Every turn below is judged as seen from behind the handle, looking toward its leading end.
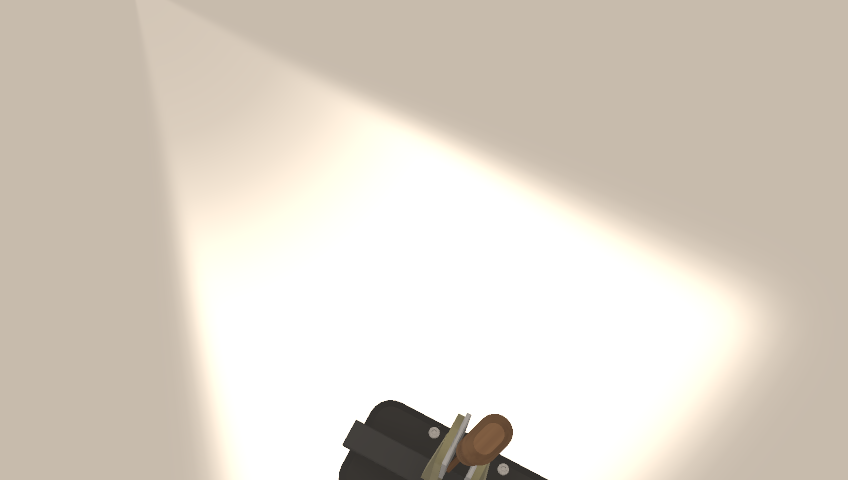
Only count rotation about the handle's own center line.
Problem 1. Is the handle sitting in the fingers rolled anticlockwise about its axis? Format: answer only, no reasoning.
Yes

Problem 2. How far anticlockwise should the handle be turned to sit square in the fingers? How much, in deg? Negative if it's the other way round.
-19
